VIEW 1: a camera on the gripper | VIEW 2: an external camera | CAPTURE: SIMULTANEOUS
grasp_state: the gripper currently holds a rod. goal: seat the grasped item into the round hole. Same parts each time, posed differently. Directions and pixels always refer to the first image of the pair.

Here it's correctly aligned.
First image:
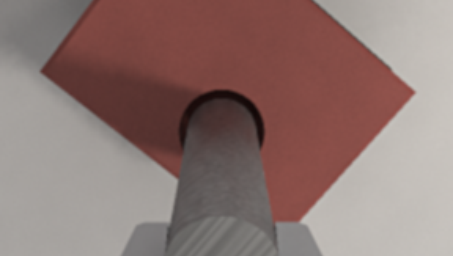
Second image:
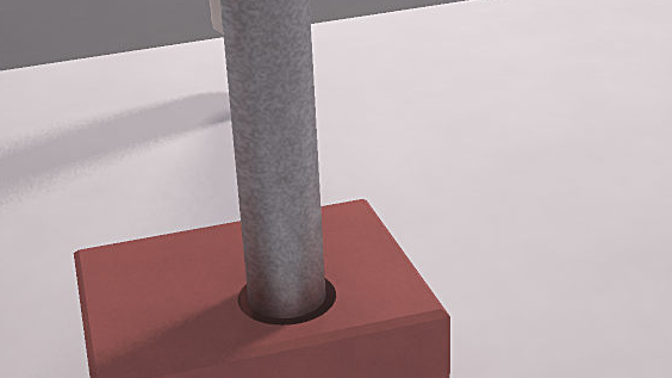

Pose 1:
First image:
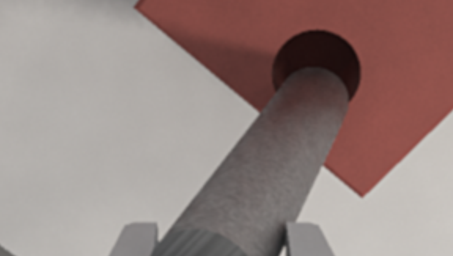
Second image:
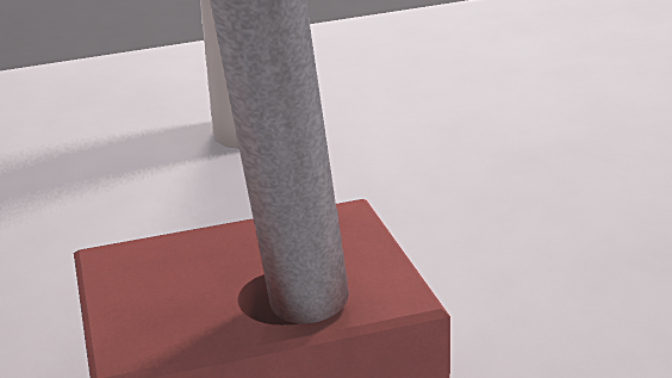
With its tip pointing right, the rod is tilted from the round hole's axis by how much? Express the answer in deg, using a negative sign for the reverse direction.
+8

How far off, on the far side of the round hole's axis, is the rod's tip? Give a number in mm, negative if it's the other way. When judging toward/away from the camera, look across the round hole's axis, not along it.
+7.4

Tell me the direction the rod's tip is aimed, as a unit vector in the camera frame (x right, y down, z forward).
[0.28, -0.41, 0.87]

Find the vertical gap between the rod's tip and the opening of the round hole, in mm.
2.7 mm
